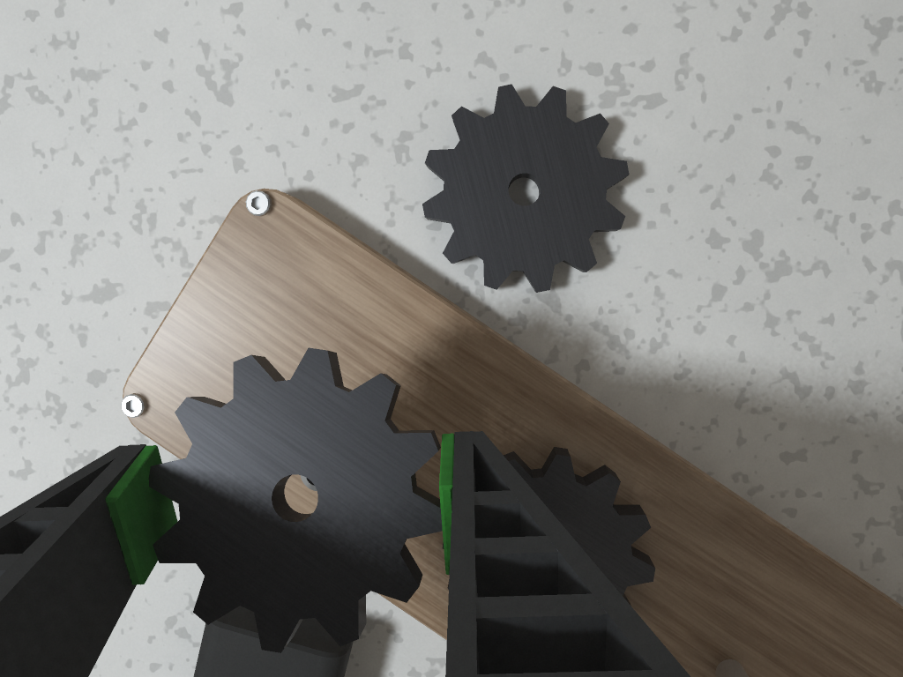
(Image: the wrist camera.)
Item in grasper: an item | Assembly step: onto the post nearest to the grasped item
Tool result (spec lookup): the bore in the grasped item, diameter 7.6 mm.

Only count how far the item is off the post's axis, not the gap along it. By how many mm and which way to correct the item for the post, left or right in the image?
1 mm right

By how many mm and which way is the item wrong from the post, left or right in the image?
1 mm left

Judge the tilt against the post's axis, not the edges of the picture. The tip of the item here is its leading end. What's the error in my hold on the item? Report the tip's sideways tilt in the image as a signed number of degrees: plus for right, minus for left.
-1.5°

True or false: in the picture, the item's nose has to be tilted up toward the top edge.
True

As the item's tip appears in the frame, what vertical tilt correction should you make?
Tip tilted up

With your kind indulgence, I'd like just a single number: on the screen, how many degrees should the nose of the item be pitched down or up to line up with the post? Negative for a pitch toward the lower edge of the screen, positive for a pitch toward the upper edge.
+9.1°

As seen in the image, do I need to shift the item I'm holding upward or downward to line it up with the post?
upward

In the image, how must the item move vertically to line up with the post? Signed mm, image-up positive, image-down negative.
+2 mm
